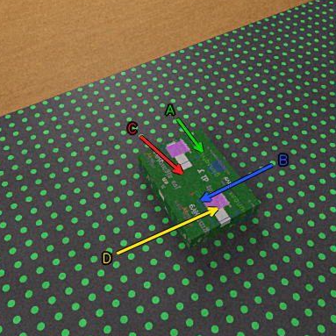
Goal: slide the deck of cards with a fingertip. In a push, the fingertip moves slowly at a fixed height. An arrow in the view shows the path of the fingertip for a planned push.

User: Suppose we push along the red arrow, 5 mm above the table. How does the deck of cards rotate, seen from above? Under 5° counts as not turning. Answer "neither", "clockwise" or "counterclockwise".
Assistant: neither
